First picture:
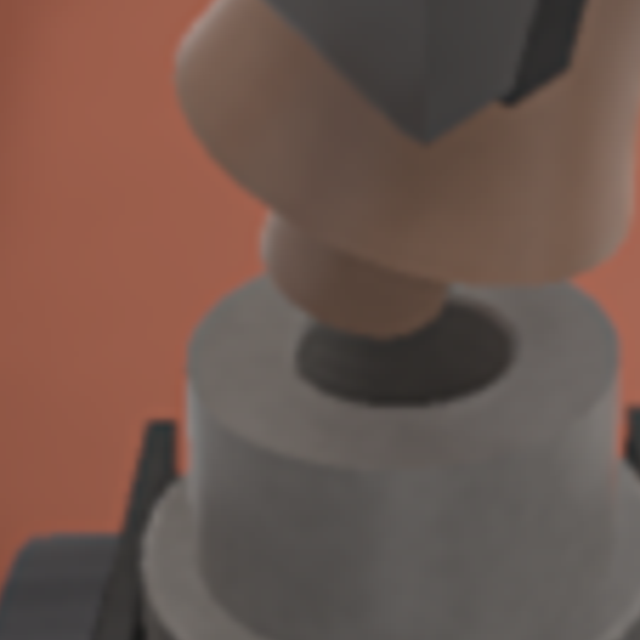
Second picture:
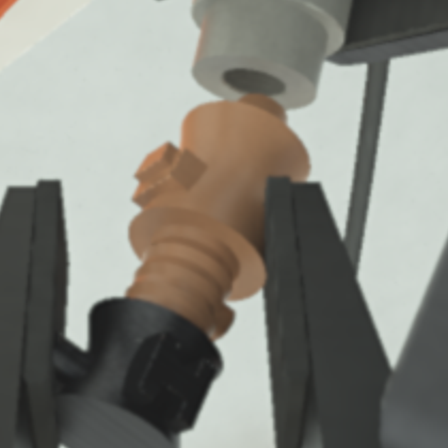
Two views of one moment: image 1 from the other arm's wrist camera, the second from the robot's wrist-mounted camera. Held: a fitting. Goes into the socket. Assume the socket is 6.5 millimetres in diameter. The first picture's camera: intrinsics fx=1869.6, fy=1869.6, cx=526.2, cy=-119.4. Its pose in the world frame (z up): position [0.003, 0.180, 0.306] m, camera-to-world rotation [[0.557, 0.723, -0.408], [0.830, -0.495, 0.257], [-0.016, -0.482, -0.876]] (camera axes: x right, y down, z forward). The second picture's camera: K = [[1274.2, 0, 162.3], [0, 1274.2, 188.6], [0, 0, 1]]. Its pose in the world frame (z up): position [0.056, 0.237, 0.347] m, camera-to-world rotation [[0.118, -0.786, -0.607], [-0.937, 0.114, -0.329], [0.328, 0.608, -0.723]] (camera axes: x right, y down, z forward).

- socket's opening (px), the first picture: [404, 344]
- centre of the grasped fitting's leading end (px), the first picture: [350, 272]
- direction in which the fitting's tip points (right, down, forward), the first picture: [-0.35, 0.86, 0.38]
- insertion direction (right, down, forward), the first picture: [-0.01, 0.96, 0.28]
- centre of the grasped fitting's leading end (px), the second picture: [262, 113]
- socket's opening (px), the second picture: [253, 83]
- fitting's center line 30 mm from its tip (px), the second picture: [149, 354]
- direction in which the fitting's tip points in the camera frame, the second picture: [0.37, -0.73, 0.57]
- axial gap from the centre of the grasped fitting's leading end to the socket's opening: 3 mm
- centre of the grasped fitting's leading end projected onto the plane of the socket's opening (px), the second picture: [267, 89]
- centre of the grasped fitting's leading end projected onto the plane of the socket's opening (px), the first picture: [351, 352]
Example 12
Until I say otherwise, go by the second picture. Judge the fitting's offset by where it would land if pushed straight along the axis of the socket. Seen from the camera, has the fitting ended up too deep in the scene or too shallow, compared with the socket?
Too deep
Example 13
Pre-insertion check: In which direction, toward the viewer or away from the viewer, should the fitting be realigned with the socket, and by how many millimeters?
Toward the viewer, 1 mm
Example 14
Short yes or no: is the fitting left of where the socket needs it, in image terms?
No
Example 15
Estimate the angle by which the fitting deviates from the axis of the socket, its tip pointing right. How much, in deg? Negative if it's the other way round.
9.9
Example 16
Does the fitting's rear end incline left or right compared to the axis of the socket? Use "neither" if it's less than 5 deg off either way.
left
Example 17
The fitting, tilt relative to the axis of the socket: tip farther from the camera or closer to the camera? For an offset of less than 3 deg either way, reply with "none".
farther
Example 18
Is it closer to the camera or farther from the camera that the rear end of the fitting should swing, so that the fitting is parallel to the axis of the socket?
farther
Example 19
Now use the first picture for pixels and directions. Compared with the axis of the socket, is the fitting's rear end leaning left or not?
no
